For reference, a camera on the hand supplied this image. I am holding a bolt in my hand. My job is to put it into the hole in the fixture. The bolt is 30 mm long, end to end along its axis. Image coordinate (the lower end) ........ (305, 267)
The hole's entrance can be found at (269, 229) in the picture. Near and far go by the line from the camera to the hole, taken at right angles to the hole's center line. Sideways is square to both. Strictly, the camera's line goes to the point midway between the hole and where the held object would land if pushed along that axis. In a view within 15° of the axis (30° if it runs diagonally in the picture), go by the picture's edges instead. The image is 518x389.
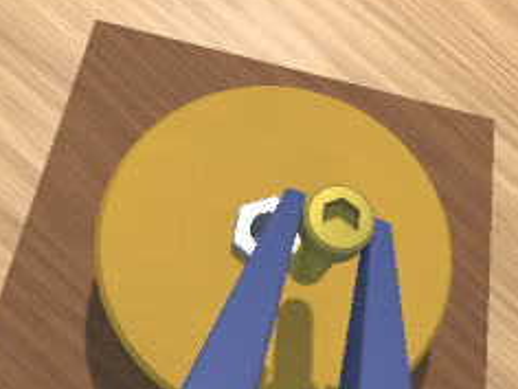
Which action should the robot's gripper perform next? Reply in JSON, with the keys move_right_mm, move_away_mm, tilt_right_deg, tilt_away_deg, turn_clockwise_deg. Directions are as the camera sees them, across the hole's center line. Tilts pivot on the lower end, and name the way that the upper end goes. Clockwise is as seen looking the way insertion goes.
{"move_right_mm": -10.4, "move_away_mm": 6.5, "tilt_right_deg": -1, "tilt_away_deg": 0, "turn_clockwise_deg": 0}
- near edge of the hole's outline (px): (260, 246)
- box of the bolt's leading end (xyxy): [287, 249, 324, 285]
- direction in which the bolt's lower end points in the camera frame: [-0.28, 0.37, 0.88]
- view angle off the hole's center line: 21°
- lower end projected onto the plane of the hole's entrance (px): (299, 277)
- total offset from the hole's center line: 12.3 mm
